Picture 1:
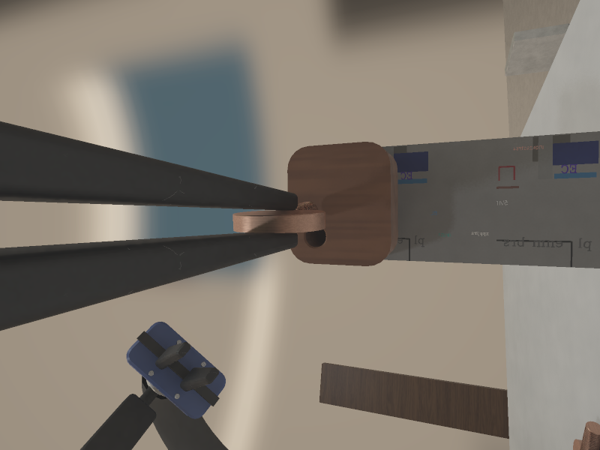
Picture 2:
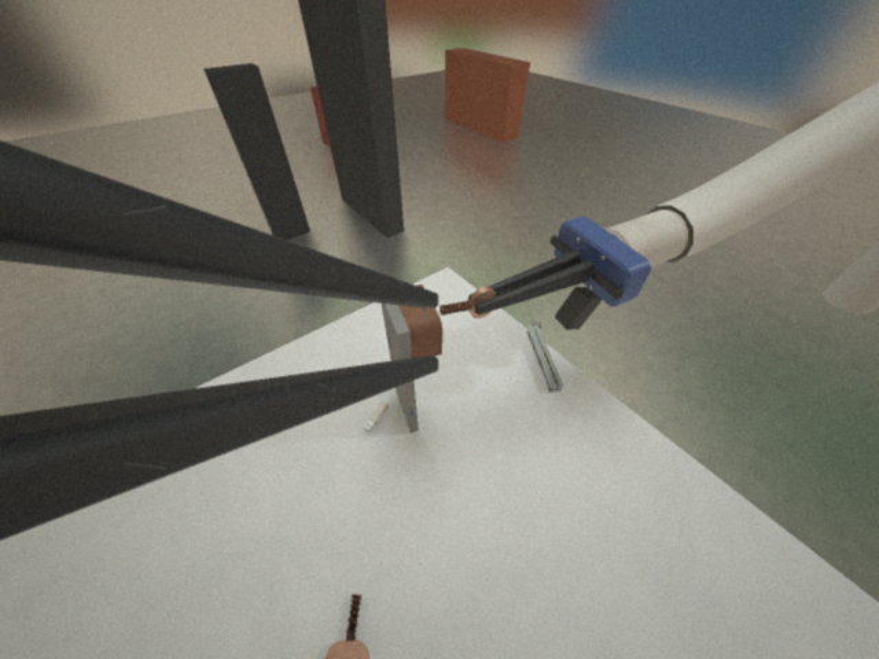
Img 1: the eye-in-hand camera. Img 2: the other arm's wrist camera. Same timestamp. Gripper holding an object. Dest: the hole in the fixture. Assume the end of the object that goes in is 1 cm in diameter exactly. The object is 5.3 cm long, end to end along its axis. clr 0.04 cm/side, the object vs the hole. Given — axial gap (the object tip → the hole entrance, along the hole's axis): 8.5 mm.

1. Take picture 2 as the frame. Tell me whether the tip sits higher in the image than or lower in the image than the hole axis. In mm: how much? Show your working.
Tip at (440, 310), hole at (436, 322)
Gap along the axis ≈ 8.5 mm
Pushed straight in, it lands at (432, 312)
Its miss has a component of 10.5 px toward the top of the picture
Scale that way ≈ 1.13 px/mm
Offset = 10.5 / 1.13 = 9.3 mm
Answer: 9.3 mm higher

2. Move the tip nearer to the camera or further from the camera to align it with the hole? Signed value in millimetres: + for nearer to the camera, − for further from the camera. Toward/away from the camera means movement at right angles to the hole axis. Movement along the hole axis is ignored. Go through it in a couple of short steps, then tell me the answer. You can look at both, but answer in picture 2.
Picture 2: tip at (440, 310), hole at (436, 322)
Picture 1: tip at (308, 211), hole at (315, 236)
Let g be the gap along the axis, d the offset away from picture 2's camera, and s the offset downward in picture 2
s ≈ -9.3 mm
In picture 2 it looks 6.2 mm out along the axis: 0.97 g - 0.25 d = 6.2
In picture 1 it looks -0.4 mm out along the axis: 0.34 g - 0.85 d - 0.41 s = -0.4
Solving: g = 8.6 mm, d = 8.4 mm
Answer: 8.4
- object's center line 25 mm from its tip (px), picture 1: (292, 216)
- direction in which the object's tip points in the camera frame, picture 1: [0.30, -0.09, 0.95]
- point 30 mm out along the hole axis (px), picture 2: (468, 313)
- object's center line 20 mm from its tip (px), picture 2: (461, 306)
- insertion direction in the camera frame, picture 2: [-0.93, 0.27, -0.25]
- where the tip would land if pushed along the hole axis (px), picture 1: (314, 211)

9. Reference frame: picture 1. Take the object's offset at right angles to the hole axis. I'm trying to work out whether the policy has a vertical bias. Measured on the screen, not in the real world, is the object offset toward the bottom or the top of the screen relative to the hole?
Top

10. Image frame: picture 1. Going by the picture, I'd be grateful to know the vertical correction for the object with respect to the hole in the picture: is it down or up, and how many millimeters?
Down, 12.3 mm
